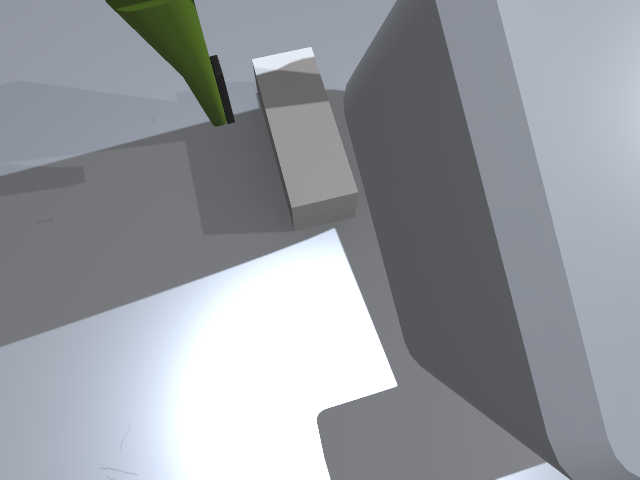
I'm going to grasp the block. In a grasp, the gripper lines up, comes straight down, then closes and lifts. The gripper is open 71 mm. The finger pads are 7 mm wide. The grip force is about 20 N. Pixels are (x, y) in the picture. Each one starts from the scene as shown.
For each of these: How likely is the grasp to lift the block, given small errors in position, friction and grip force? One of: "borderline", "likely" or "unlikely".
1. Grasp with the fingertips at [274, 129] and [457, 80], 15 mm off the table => borderline
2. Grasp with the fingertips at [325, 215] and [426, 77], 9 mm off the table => unlikely
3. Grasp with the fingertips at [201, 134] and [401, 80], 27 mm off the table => unlikely
